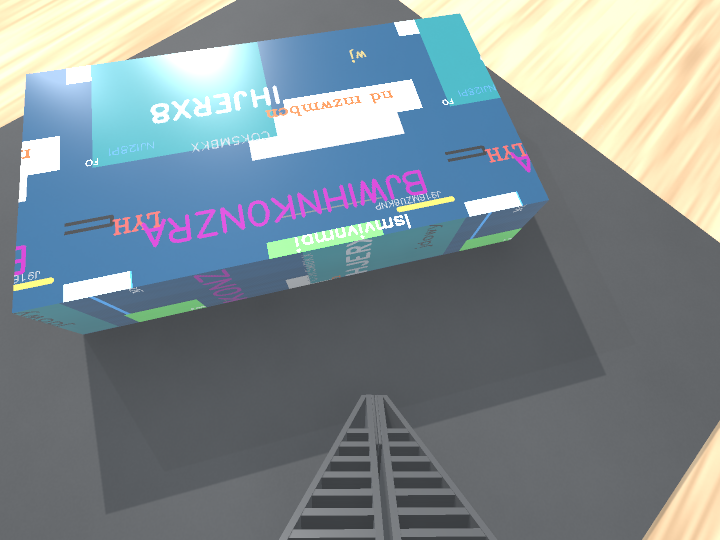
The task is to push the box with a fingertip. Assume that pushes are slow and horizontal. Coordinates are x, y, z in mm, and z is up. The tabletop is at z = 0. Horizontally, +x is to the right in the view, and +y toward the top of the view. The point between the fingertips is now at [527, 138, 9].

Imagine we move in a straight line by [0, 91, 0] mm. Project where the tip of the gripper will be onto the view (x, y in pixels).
[369, 177]

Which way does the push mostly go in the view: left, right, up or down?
up

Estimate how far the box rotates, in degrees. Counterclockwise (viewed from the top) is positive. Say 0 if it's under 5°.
22
